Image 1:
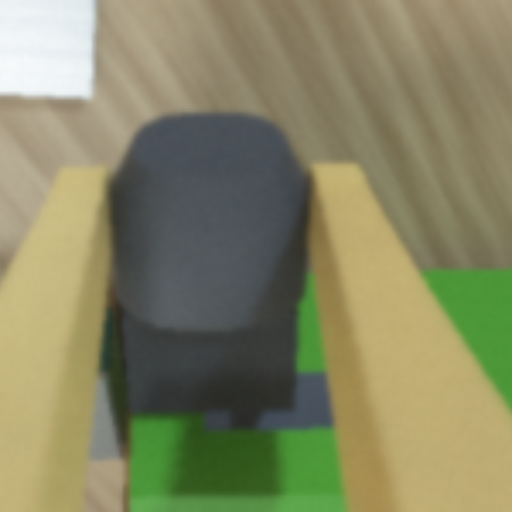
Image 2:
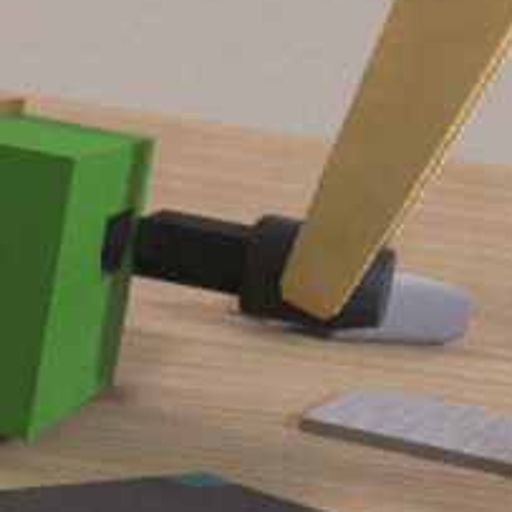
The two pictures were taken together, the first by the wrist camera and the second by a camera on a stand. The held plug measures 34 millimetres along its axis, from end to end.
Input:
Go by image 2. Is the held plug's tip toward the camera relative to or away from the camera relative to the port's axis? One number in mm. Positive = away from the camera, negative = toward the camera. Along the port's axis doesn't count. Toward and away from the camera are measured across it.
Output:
9

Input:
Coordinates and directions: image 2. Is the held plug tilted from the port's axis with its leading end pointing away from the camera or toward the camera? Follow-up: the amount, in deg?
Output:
0°

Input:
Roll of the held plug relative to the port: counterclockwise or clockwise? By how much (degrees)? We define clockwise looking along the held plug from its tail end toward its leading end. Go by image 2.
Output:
0°

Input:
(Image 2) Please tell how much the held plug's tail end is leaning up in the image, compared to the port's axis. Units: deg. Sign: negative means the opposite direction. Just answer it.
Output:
0
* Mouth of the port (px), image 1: (288, 400)
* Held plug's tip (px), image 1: (211, 386)
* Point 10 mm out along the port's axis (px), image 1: (290, 338)
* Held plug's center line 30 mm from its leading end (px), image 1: (209, 177)
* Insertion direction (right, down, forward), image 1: [0.00, 0.79, 0.61]
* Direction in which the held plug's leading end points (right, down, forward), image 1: [0.00, 0.79, 0.61]
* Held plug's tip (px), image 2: (145, 242)
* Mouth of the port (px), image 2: (115, 244)
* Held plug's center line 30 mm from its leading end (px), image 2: (356, 283)
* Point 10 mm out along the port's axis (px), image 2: (185, 258)
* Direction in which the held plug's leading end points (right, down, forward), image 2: [-0.95, -0.19, 0.23]
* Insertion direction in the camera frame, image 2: [-0.95, -0.19, 0.23]
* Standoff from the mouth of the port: 3 mm
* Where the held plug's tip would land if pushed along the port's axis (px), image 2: (127, 238)
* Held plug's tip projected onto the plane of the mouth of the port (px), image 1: (211, 402)
